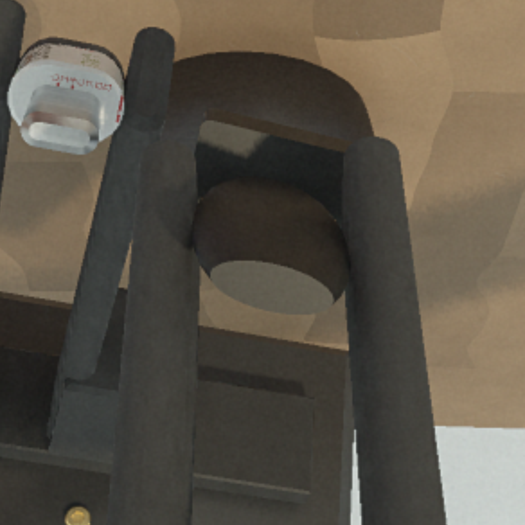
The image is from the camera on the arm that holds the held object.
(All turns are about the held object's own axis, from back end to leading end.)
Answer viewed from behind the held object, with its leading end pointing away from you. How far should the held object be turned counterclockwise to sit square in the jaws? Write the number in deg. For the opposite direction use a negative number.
+15

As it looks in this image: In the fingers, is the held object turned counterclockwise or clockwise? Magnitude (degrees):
clockwise, 15°
